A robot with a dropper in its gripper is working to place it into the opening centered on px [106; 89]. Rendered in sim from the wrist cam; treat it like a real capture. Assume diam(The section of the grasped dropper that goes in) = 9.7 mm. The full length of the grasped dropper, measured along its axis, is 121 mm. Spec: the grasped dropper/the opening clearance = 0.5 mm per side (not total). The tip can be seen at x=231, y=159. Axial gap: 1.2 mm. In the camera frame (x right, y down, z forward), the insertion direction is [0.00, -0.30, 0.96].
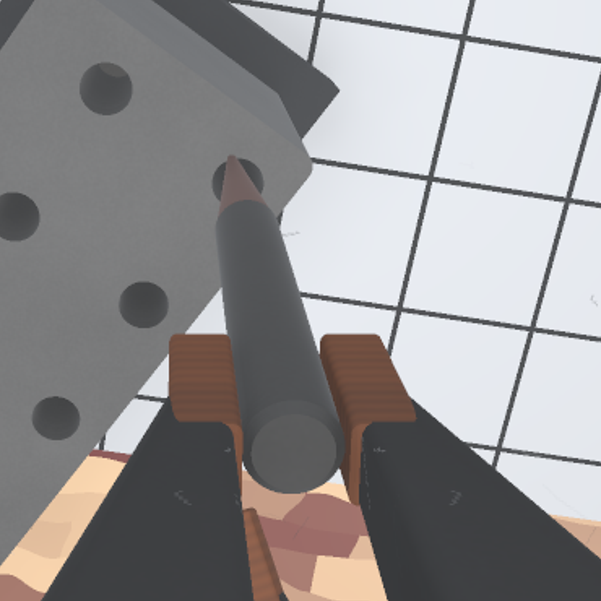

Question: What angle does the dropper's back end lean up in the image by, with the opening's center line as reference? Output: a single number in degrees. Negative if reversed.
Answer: 0.0
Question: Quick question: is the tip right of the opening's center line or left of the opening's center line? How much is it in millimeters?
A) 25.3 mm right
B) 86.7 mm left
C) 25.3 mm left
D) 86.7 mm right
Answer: A
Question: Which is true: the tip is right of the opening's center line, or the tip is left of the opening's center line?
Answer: Right
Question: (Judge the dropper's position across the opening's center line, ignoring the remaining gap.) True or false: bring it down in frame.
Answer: False
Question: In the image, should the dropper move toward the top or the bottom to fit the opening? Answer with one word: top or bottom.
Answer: top
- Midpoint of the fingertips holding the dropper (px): x=274, y=366
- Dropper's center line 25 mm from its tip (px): x=238, y=191
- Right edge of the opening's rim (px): x=132, y=89
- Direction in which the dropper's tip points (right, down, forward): [0.00, -0.30, 0.96]
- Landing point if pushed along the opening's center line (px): x=231, y=158
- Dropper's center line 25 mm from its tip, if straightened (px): x=238, y=191
